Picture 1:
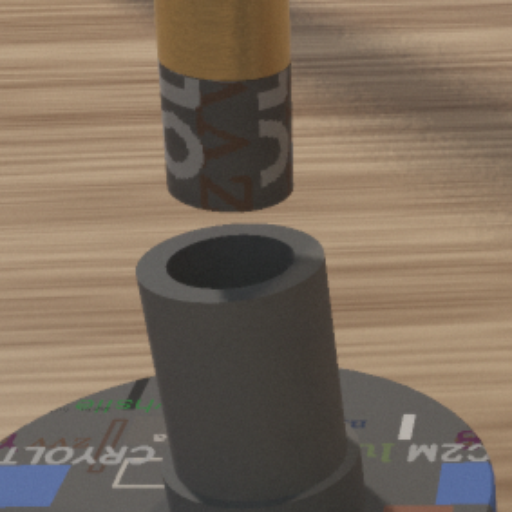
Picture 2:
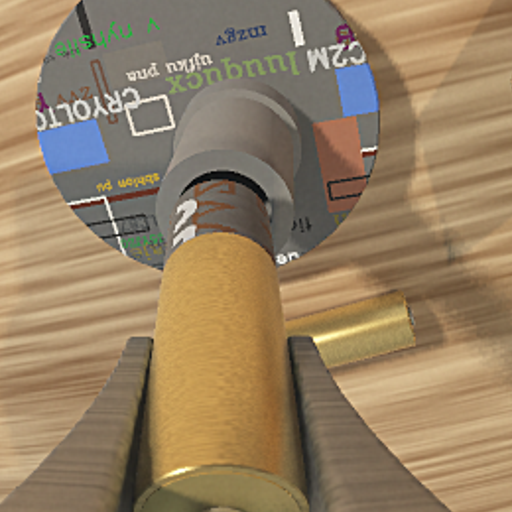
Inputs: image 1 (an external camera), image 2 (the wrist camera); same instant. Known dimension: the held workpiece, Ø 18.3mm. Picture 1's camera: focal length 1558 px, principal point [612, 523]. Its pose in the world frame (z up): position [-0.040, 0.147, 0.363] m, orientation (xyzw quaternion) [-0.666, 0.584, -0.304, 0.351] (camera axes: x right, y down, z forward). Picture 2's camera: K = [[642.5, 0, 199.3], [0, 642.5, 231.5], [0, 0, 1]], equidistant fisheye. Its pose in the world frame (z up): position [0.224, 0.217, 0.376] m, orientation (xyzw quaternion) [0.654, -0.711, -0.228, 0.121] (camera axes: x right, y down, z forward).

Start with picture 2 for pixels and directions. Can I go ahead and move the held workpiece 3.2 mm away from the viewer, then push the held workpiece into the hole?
Not yet. Tilt the held workpiece's back end 5.8° to the left, pivoting on its tip. Then make that move, and slide it straight in.
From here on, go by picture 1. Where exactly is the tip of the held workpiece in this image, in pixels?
[230, 188]
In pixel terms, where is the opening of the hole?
[230, 261]
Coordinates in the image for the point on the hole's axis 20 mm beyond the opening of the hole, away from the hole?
[210, 132]
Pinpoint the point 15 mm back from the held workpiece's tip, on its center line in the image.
[226, 90]
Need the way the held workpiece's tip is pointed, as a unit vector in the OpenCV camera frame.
[-0.10, 0.81, 0.58]
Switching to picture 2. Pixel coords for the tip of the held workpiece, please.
[219, 224]
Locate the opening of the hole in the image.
[224, 214]
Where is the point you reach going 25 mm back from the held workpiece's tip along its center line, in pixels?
[220, 302]
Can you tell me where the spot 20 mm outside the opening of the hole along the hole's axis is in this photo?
[213, 267]
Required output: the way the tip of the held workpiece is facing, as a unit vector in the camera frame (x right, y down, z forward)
[0.02, -0.48, 0.88]
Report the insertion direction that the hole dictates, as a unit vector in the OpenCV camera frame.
[0.13, -0.48, 0.87]
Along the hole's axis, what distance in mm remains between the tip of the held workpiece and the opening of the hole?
10.3 mm
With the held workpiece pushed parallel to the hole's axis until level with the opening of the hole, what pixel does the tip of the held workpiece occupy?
[224, 199]
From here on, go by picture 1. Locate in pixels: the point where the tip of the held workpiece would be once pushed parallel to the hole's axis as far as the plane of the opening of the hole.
[240, 252]
